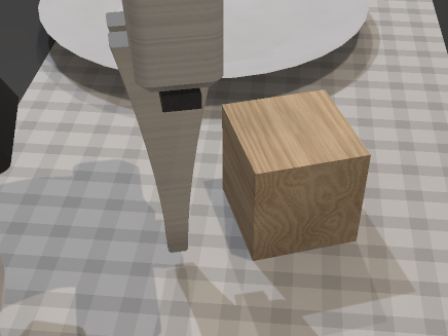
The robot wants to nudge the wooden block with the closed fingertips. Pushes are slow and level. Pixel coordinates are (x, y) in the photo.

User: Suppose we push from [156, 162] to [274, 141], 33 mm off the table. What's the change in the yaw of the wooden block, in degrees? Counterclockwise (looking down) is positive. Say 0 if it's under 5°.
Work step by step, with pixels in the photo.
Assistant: In the photo, it goes mostly right.
The center of mass is at [289, 173]. Projected to the push's height, it's at [290, 165].
The push's line passes above the center of mass.
Pushing right, above the center of mass, turns it clockwise.
Answer: -32
